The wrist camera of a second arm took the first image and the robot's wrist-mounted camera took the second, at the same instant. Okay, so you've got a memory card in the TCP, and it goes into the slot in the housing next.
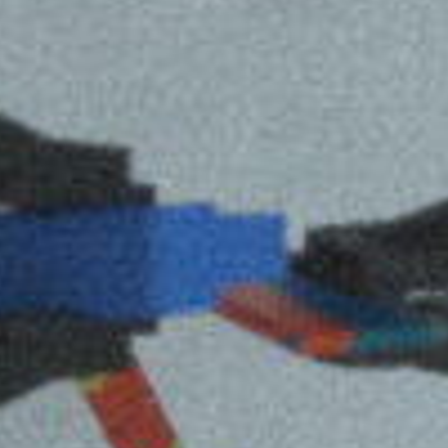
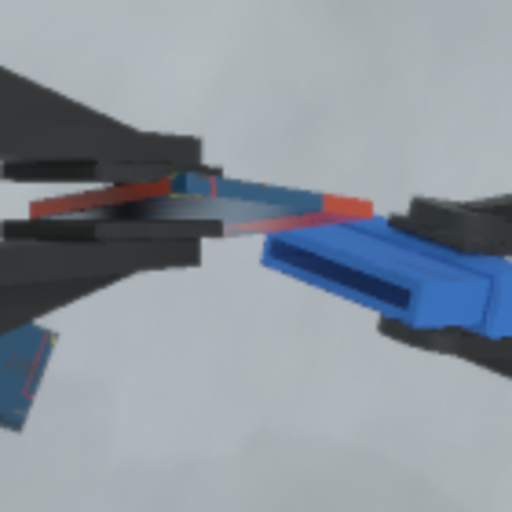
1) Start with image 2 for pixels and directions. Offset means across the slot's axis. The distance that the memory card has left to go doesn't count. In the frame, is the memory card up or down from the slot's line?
It's up from the line in the frame.
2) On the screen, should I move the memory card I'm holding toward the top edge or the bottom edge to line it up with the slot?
bottom
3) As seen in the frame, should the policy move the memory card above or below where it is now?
Below
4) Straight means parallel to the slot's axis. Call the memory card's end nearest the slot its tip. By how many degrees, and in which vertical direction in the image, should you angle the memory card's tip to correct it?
3° up
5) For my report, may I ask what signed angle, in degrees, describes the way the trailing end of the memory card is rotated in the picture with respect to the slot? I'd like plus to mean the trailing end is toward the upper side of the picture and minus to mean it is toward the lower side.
+3°
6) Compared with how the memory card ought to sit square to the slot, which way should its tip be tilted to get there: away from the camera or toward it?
Toward it
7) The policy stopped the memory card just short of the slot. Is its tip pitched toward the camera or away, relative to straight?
Its tip is pitched away from the camera.
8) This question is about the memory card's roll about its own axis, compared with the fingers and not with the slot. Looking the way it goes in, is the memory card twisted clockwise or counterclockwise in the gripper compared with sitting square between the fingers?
It's twisted counterclockwise in the gripper.
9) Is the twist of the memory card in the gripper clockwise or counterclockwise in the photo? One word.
counterclockwise
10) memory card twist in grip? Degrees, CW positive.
-7°
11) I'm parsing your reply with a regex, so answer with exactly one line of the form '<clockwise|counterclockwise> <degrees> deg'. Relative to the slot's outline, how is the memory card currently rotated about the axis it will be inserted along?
counterclockwise 22 deg
